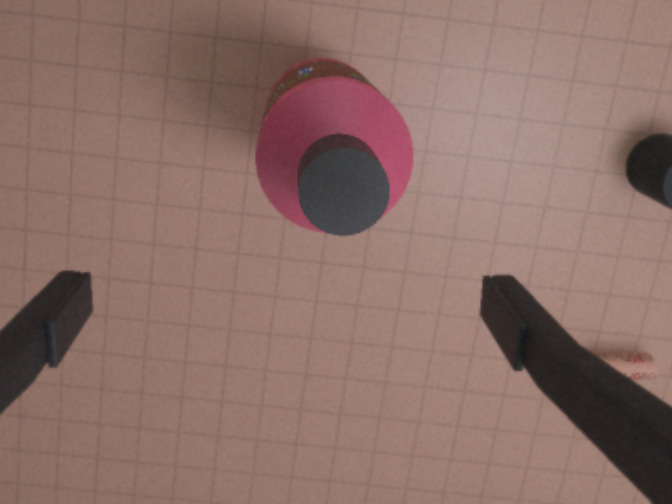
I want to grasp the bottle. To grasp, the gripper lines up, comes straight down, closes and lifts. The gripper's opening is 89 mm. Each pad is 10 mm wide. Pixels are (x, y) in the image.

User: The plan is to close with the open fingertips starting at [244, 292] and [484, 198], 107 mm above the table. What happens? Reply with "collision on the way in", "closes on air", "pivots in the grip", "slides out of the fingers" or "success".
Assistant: closes on air
